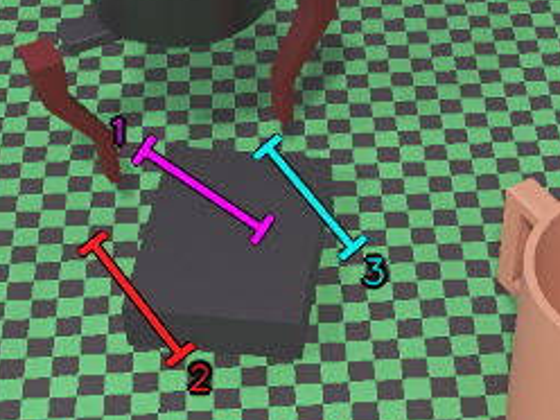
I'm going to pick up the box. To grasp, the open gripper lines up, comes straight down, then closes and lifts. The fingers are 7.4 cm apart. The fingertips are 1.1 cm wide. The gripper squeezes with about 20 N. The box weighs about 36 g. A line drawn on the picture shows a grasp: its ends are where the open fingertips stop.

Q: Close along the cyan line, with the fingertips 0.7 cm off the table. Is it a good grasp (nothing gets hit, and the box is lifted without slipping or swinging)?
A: No.
